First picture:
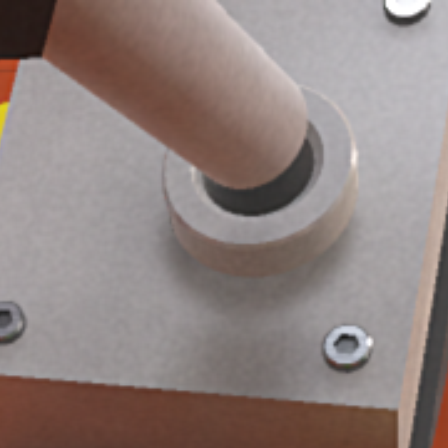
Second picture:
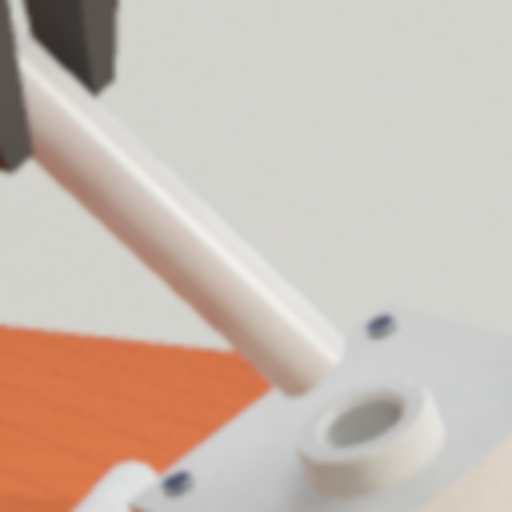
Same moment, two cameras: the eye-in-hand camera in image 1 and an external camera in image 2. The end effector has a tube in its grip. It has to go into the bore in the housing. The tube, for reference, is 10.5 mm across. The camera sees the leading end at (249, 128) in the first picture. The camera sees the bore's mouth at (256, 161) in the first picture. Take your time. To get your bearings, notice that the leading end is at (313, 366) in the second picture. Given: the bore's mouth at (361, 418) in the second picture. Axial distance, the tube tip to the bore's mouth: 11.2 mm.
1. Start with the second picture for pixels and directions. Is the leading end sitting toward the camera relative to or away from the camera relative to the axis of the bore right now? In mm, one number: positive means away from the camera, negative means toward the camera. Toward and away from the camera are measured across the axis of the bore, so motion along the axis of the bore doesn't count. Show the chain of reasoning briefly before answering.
The second picture: leading end at (313, 366), bore at (361, 418)
The first picture: leading end at (249, 128), bore at (256, 161)
Let g be the gap along the axis, d the offset away from the second picture's camera, and s the offset to the right in the second picture
s ≈ -2.9 mm
In the second picture it looks 8.5 mm out along the axis: 0.88 g + 0.48 d = 8.5
In the first picture it looks -0.2 mm across the axis (right is positive): -0.69 d + 0.73 s = -0.2
Solving: g = 11.2 mm, d = -2.8 mm
=> -2.8
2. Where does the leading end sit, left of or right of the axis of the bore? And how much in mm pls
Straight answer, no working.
left, 2.9 mm
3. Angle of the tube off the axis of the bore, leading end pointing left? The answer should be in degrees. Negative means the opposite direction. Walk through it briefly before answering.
Leading end at (313, 366)
50 mm back along its center line: (37, 104)
If it were straight, that would be at (165, 24)
The difference has a component of 150.3 px left
At about 8.37 px/mm, that's 150.3 / 8.37 = 18.0 mm
Its back end leans asin(18.0 / 50) = 21° that way, so its leading end points right
=> -21
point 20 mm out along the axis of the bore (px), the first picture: (233, 25)
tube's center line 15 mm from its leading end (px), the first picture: (185, 73)
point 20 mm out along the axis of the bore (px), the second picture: (306, 290)
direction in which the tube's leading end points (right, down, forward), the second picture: [0.65, 0.65, 0.39]
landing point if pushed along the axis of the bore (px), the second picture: (344, 437)
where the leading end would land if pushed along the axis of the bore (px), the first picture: (260, 198)
